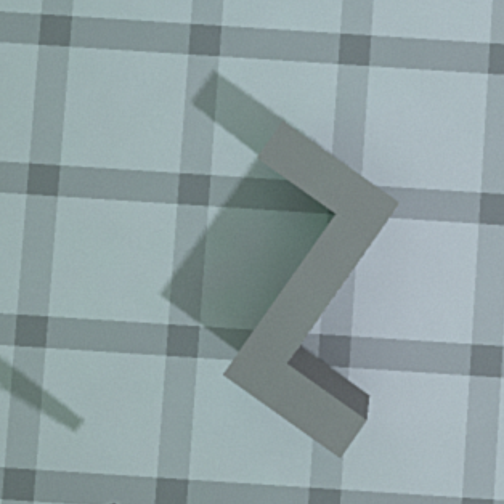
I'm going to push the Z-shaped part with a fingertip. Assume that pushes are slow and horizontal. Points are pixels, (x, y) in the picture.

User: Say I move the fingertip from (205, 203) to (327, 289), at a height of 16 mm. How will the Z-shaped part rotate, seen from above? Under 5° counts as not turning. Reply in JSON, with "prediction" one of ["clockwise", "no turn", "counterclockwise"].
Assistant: {"prediction": "no turn"}
